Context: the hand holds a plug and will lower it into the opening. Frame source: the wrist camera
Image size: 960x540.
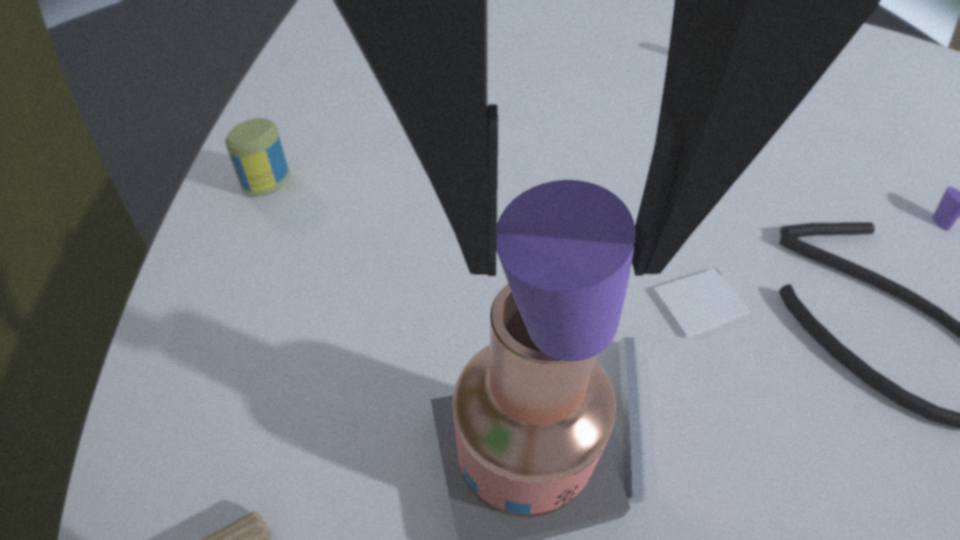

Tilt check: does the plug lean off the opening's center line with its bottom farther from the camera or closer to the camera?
farther

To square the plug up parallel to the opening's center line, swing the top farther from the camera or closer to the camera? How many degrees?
farther, 11 degrees

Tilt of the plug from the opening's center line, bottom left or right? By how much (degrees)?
right, 8 degrees

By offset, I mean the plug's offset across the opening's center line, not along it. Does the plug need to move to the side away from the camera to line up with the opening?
Yes

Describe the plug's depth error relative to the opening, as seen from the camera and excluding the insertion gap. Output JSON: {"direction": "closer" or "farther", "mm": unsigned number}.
{"direction": "closer", "mm": 6.4}

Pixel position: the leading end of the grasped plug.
(572, 319)

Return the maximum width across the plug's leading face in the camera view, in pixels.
92 px

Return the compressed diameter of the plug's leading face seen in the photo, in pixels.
80 px

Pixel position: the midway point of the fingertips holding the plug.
(564, 263)

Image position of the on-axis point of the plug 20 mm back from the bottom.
(565, 241)

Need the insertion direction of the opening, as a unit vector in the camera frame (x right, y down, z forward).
[0.00, 0.69, 0.73]

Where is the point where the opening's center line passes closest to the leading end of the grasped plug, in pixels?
(552, 284)

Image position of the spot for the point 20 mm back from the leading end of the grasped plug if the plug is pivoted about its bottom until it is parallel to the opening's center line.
(591, 222)

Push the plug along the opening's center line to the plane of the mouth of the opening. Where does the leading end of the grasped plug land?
(566, 347)
